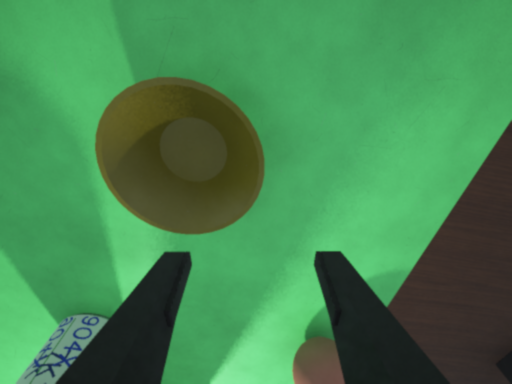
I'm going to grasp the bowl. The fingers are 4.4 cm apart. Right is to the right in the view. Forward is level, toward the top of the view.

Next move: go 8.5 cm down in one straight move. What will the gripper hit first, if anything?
Nothing
